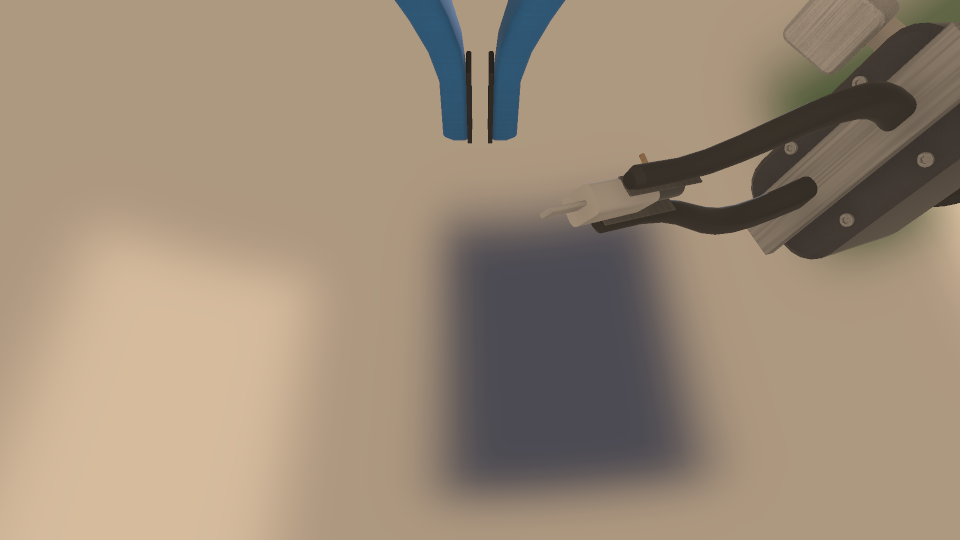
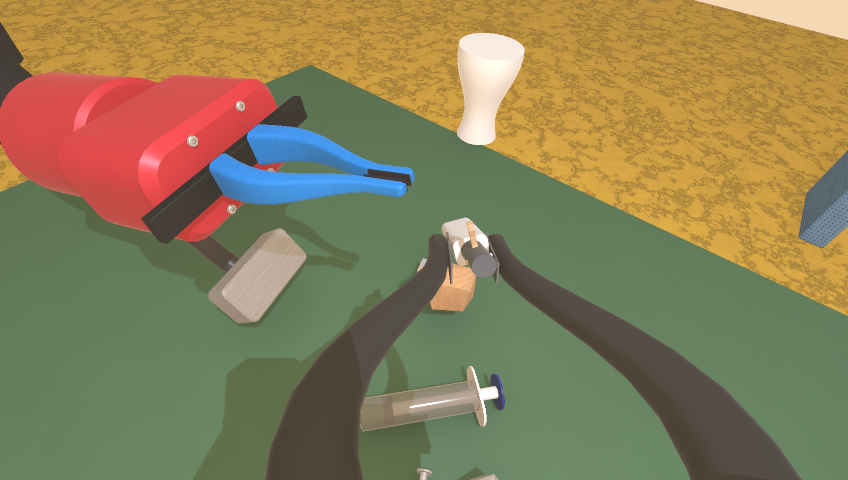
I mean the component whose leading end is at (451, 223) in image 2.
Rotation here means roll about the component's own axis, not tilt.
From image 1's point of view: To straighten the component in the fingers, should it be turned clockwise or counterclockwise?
Counterclockwise
